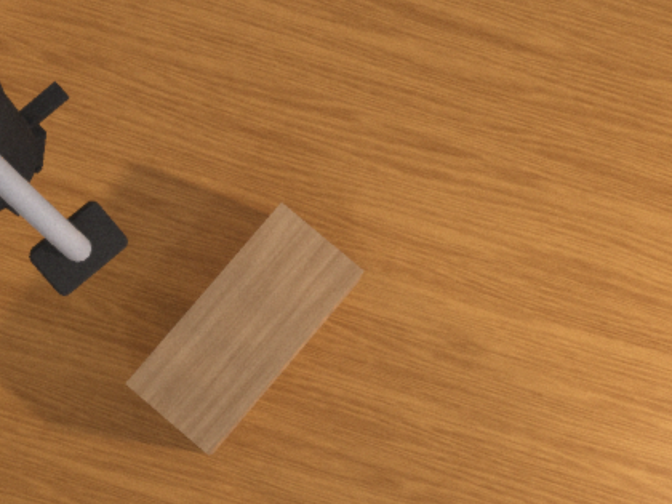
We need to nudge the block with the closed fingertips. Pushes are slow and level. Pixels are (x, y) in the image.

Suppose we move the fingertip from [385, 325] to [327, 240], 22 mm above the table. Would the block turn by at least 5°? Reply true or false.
true
